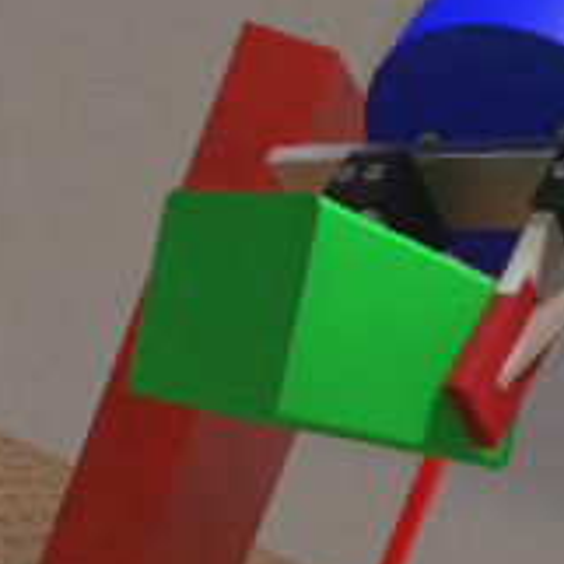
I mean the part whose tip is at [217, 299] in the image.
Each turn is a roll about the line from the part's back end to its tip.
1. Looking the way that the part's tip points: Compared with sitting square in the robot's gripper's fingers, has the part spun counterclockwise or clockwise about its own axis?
counterclockwise

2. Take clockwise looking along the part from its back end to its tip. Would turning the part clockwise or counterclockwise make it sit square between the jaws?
clockwise
